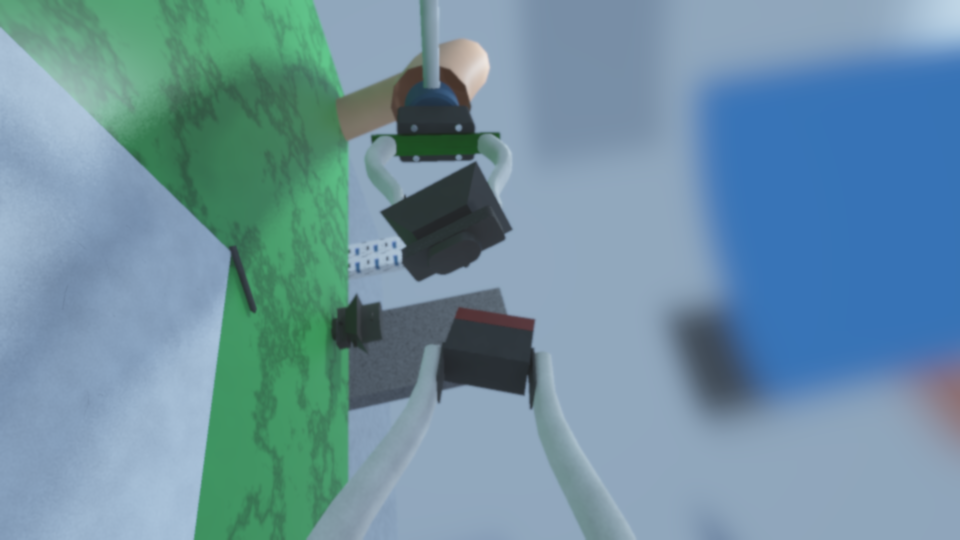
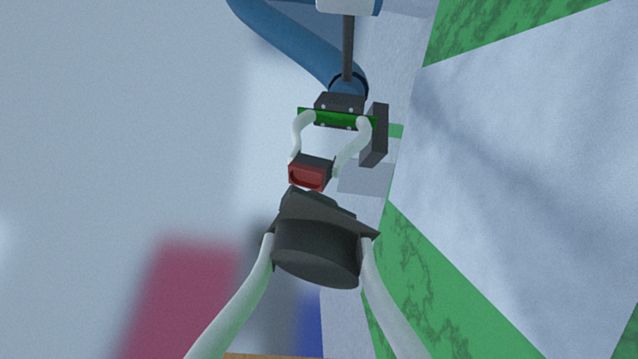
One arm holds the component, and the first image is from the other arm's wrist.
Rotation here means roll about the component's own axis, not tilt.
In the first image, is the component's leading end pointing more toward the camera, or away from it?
toward
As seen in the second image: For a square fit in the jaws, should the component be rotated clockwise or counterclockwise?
counterclockwise
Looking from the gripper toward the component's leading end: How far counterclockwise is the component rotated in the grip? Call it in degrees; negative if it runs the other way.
-28
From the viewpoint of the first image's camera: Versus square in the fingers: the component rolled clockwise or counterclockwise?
counterclockwise
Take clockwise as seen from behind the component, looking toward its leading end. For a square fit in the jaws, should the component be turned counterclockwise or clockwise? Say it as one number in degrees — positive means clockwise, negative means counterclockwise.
-28
